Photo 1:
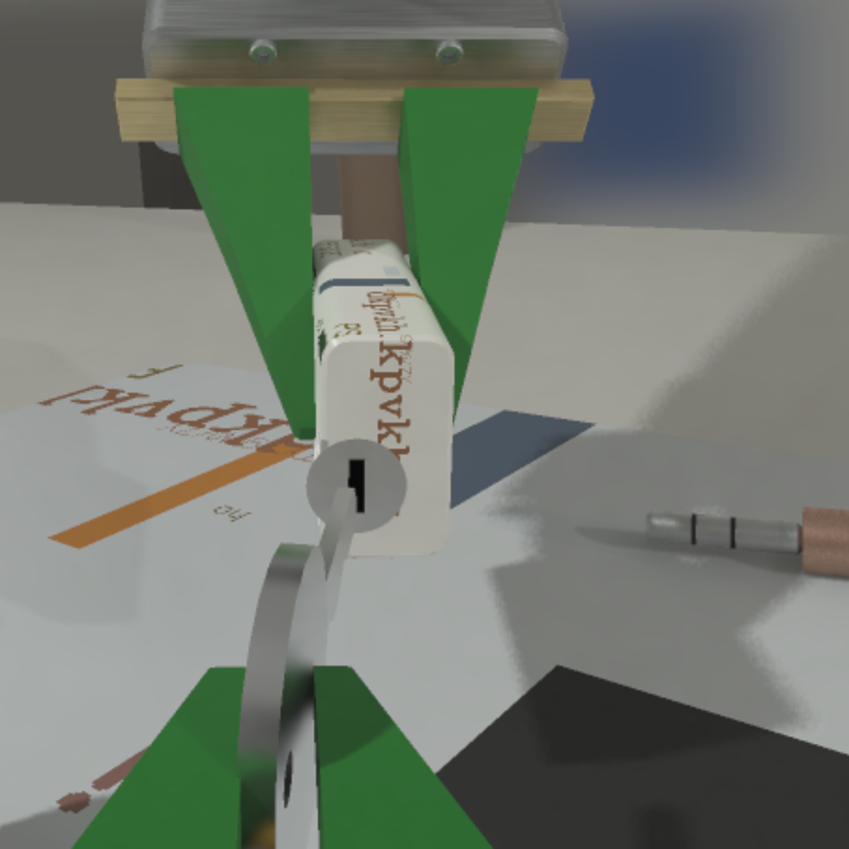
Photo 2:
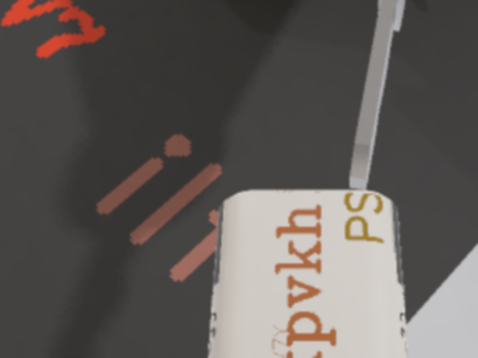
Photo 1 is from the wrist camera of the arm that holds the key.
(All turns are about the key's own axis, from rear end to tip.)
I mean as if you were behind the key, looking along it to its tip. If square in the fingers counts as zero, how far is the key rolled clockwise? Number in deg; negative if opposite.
0
